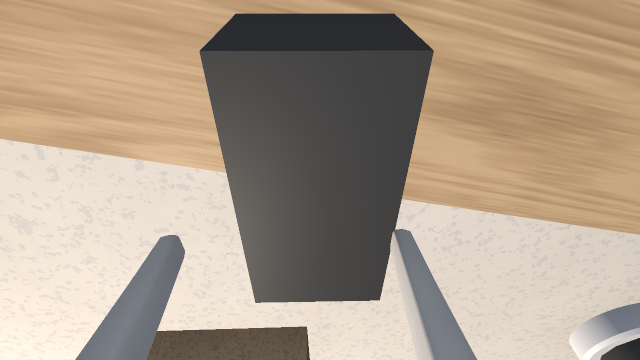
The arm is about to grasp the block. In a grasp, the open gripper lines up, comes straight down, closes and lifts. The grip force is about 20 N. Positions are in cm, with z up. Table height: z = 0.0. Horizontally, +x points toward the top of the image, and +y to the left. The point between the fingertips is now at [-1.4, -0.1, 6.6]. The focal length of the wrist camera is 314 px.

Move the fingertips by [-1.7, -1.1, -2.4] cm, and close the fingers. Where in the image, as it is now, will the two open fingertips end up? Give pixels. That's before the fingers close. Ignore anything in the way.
[238, 225] and [400, 221]

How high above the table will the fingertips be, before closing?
4.2 cm

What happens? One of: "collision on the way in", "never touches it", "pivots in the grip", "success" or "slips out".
success

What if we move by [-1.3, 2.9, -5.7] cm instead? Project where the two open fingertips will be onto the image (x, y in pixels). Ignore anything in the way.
[168, 171] and [306, 168]

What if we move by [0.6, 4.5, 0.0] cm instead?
[28, 233] and [248, 228]
